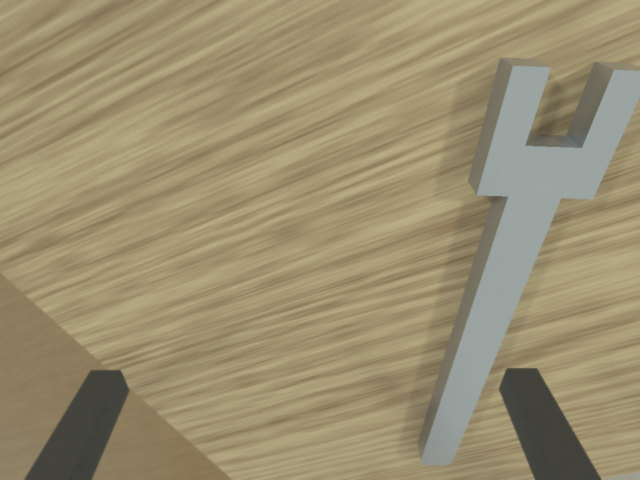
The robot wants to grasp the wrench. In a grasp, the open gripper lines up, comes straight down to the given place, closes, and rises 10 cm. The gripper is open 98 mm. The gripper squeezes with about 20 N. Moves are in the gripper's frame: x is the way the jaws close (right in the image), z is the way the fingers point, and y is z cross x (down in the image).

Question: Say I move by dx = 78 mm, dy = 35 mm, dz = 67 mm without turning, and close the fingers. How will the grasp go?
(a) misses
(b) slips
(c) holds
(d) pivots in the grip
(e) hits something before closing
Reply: c

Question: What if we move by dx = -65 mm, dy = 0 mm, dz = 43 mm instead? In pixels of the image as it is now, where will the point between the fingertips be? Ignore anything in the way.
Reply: (125, 276)

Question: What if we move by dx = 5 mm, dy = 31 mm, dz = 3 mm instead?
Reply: (331, 434)
